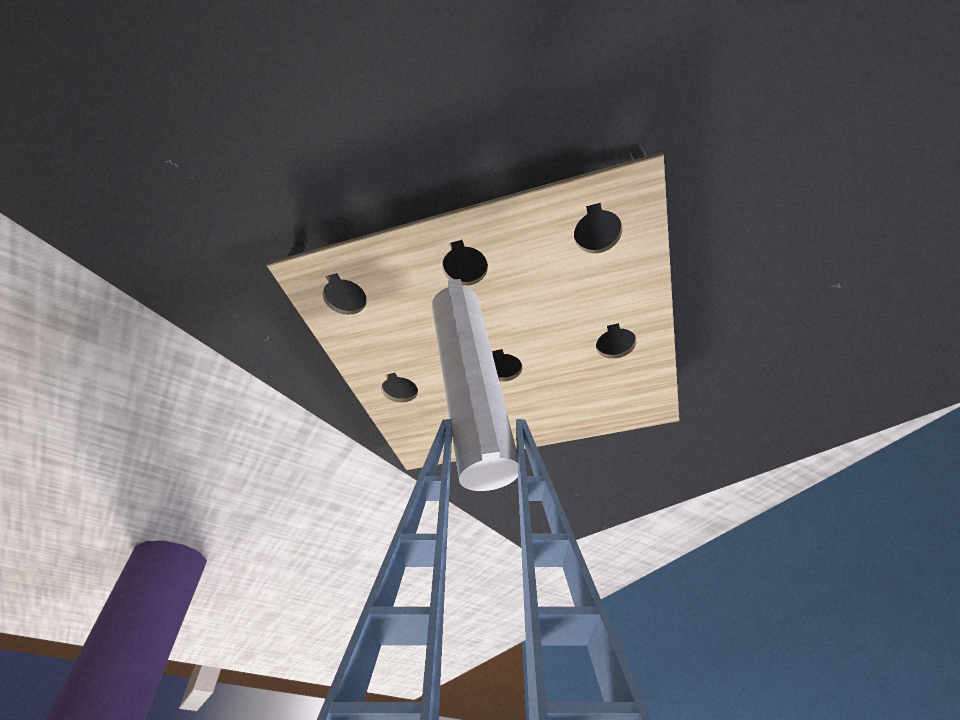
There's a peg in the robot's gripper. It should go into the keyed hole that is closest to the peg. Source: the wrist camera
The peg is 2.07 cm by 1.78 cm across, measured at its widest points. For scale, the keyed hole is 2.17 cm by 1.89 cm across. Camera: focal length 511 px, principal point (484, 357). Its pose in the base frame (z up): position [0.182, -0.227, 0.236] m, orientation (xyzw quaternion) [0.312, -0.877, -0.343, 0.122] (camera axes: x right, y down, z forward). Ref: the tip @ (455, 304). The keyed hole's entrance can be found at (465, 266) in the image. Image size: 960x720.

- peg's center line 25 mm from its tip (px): (465, 352)
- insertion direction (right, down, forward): [0.00, -0.68, 0.73]
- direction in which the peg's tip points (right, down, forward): [-0.17, -0.73, 0.66]
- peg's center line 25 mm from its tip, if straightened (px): (452, 348)
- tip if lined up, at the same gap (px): (463, 303)
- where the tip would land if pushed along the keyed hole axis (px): (457, 267)
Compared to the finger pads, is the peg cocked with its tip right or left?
left
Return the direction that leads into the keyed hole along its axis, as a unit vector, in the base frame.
[0.00, 0.00, -1.00]
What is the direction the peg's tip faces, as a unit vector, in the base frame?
[0.19, 0.04, -0.98]
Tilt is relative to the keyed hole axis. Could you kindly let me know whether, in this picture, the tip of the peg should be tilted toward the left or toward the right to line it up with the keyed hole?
The tip should be tilted toward the right.
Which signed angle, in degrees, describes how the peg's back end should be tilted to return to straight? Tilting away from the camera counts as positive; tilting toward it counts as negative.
-4°
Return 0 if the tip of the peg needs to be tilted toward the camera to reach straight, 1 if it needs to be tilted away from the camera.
1
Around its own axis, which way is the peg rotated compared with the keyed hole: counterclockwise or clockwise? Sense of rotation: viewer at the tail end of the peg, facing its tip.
clockwise
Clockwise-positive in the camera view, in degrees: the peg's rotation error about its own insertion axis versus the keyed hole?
17°
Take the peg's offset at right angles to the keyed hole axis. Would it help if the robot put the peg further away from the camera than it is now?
No
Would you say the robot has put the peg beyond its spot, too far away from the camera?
Yes
